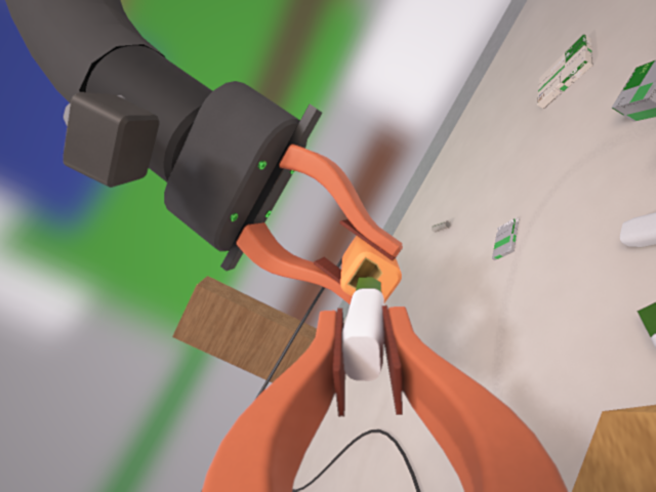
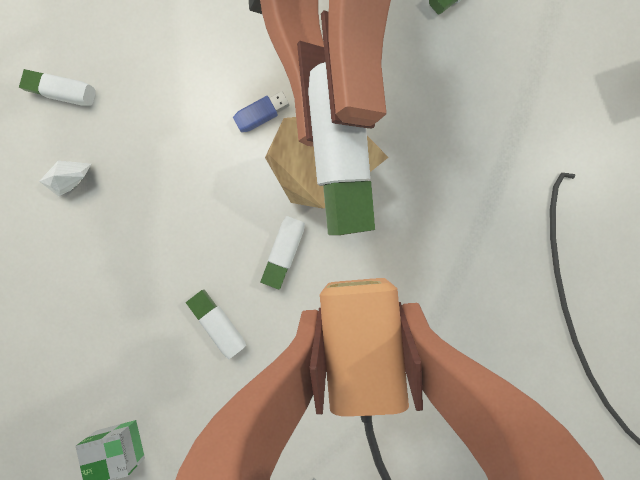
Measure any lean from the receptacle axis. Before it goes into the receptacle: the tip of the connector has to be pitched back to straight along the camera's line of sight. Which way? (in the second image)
Toward the lens
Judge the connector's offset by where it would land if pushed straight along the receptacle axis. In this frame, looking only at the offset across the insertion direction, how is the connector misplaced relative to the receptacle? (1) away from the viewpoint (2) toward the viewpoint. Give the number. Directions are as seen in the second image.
1
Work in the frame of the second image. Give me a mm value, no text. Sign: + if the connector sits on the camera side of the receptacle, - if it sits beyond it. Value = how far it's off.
-1.9
